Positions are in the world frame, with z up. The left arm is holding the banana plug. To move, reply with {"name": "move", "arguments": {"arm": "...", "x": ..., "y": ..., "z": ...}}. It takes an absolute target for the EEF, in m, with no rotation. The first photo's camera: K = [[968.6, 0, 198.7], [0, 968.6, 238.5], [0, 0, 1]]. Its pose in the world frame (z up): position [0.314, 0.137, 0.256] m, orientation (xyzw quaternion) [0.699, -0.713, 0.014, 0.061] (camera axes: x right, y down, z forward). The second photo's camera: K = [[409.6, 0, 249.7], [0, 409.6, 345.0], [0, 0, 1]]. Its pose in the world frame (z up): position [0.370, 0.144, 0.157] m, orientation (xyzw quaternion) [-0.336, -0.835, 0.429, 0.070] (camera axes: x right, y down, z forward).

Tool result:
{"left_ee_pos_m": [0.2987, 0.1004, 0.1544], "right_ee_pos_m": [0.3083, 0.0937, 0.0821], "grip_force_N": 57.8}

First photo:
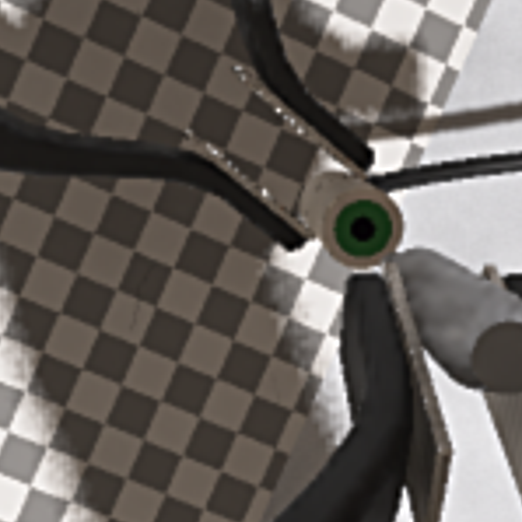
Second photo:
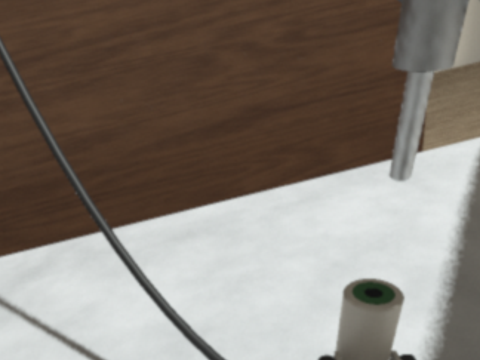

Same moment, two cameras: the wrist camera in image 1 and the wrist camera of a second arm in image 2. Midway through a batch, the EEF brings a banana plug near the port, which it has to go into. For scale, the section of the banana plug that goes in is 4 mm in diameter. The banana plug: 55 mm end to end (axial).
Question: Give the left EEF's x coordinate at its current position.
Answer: 0.2987 m
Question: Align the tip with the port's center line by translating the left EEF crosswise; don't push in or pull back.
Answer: {"name": "move", "arguments": {"arm": "left", "x": 0.3000, "y": 0.1003, "z": 0.1545}}
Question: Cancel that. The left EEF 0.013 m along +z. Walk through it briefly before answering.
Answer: Now at [0.2987, 0.1004, 0.1544]
Move by [0.0000, 0.0000, 0.0130]
x: 0.2987 + 0.0000 = 0.2987
y: 0.1004 + 0.0000 = 0.1004
z: 0.1544 + 0.0130 = 0.1674
Final answer: {"name": "move", "arguments": {"arm": "left", "x": 0.2987, "y": 0.1004, "z": 0.1674}}
